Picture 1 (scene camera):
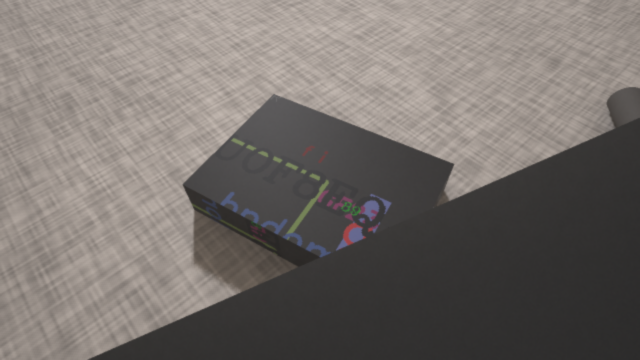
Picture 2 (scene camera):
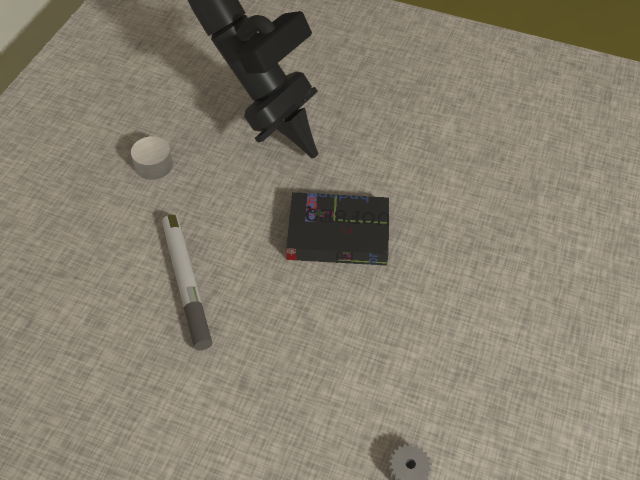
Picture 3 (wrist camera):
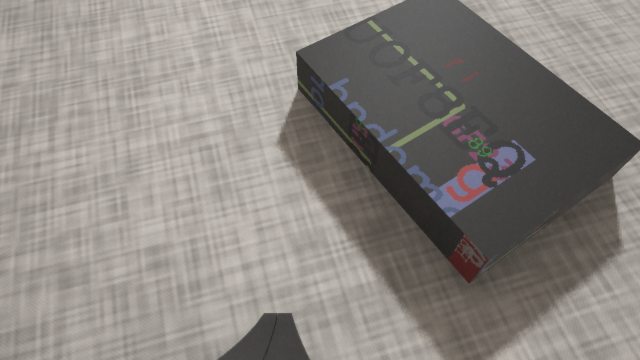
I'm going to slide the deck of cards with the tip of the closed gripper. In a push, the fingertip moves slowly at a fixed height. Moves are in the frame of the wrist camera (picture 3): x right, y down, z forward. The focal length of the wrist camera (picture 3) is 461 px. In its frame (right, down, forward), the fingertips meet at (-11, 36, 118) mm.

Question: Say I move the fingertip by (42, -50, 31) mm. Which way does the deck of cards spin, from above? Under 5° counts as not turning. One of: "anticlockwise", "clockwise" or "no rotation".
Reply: no rotation

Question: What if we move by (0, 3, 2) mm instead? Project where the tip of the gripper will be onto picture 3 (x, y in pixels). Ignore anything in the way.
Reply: (279, 331)

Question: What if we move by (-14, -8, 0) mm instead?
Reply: (224, 288)
